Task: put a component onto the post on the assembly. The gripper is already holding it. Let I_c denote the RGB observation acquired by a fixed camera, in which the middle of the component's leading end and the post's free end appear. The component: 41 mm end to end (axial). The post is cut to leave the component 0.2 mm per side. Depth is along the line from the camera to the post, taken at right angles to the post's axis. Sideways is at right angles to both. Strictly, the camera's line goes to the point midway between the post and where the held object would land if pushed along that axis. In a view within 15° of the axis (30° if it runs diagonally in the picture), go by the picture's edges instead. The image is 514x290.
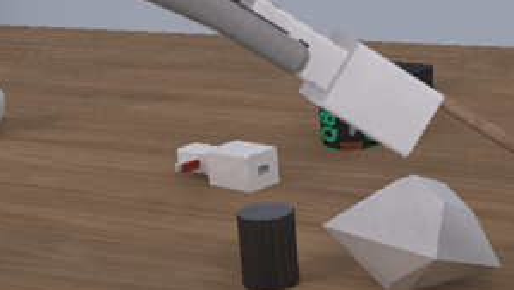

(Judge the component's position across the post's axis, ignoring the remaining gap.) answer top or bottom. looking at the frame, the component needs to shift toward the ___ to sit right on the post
top
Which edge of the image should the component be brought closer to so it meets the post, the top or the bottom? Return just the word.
top
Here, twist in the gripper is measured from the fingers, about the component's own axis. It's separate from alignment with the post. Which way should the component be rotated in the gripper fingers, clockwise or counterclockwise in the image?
Clockwise
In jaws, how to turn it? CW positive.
+9°
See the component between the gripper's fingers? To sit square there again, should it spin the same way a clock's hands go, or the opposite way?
It should spin the same way as a clock's hands, by 9°.
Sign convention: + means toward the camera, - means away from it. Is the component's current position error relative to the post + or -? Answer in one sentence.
The error is +.
